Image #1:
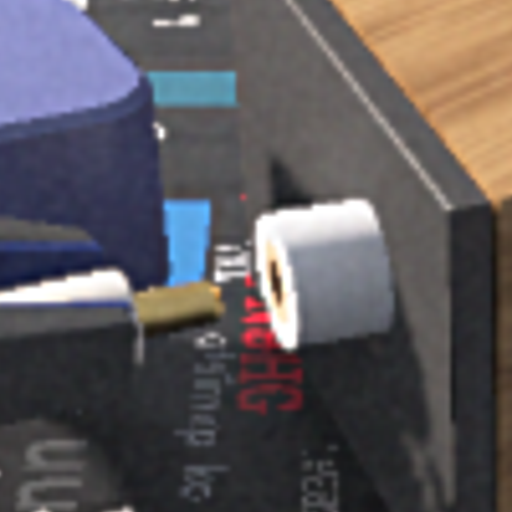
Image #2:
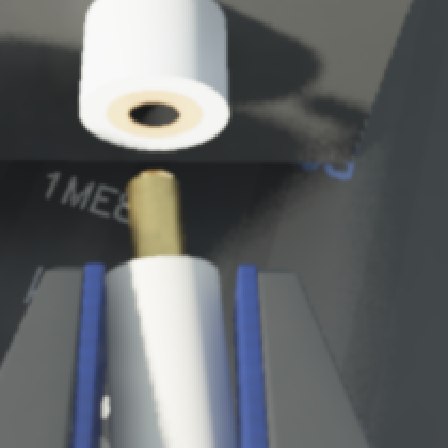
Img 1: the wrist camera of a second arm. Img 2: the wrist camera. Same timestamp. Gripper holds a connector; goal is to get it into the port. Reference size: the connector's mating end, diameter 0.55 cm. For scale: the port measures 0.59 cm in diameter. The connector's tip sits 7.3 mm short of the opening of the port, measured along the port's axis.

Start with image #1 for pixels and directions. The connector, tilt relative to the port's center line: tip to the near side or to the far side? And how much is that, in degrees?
5° to the far side
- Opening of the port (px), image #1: (276, 282)
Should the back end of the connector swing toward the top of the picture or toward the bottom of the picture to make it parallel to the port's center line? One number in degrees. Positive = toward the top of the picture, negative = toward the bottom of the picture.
+2
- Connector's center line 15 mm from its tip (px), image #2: (163, 318)
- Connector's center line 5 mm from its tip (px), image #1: (175, 308)
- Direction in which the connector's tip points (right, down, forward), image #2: [-0.09, -0.84, 0.53]
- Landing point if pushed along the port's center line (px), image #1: (276, 290)
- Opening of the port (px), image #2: (154, 114)
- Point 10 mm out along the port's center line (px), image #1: (193, 295)
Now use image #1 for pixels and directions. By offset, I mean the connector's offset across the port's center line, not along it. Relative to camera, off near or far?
Far
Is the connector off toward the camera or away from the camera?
away from the camera
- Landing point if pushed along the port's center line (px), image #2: (154, 119)
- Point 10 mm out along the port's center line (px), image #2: (152, 198)
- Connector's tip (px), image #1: (216, 300)
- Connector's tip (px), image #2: (152, 179)
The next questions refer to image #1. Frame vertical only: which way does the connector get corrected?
Toward the top
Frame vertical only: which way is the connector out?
Toward the bottom
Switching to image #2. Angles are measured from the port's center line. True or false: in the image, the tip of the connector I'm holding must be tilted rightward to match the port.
True
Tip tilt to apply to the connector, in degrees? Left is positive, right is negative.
-5°
